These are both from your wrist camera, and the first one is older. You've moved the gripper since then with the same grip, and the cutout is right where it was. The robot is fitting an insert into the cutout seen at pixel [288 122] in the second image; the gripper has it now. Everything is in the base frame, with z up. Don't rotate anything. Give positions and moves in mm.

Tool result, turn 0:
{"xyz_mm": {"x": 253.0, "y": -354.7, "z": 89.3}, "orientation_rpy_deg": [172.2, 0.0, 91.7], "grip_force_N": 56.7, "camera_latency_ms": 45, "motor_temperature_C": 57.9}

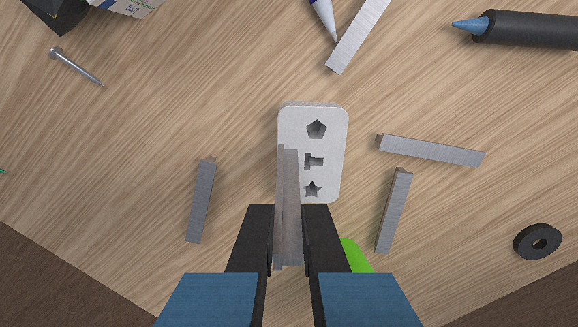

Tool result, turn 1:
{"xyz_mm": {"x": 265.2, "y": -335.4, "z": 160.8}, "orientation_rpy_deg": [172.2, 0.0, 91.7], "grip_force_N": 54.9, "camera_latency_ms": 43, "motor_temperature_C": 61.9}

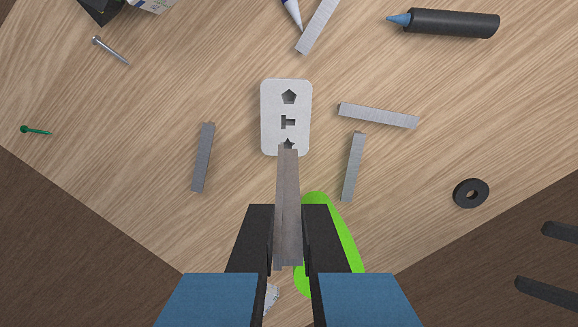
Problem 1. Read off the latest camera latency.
43 ms
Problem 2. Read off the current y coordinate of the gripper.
-335.4 mm
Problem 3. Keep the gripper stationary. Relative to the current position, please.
{"x": 0.0, "y": 0.0, "z": 0.0}
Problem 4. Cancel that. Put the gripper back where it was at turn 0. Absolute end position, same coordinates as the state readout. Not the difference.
{"x": 253.0, "y": -354.7, "z": 89.3}
